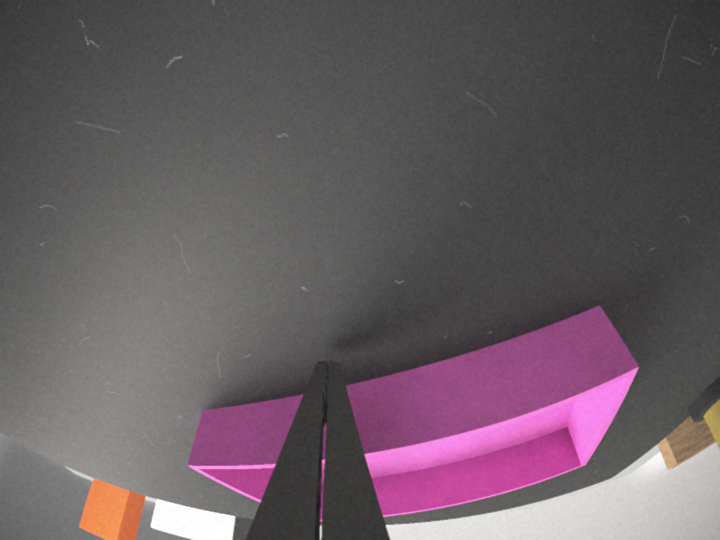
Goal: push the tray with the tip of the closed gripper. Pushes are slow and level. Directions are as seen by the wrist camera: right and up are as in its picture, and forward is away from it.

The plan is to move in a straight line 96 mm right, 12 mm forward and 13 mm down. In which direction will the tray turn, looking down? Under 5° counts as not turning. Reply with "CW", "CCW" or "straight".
CW
